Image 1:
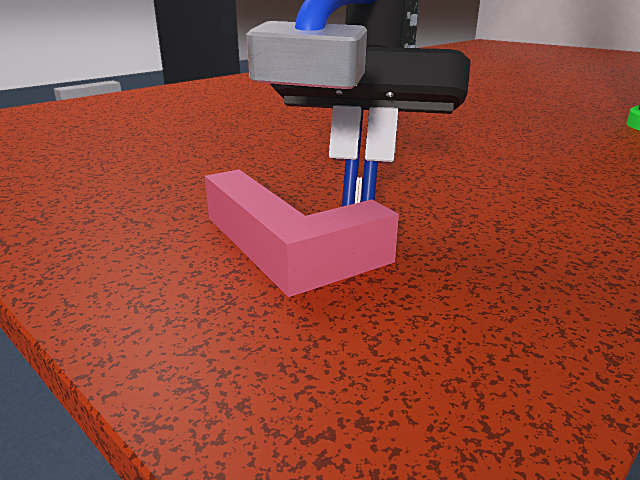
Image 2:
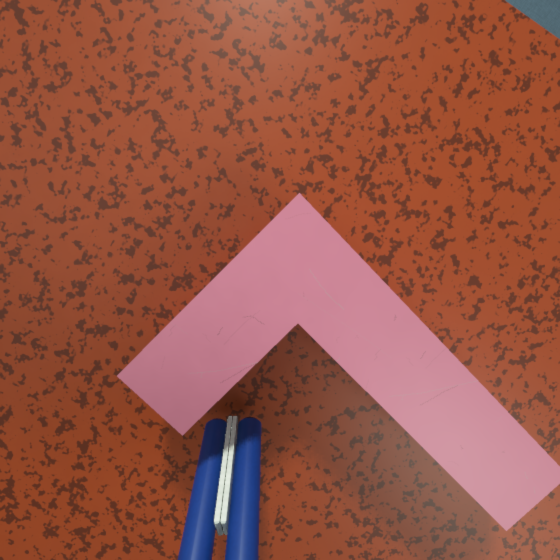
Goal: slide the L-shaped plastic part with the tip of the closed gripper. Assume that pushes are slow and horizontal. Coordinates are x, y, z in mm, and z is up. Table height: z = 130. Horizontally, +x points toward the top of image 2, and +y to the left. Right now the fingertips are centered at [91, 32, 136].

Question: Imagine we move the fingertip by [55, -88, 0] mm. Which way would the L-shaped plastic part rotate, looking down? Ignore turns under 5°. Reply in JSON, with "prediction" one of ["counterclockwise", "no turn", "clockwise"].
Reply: {"prediction": "counterclockwise"}
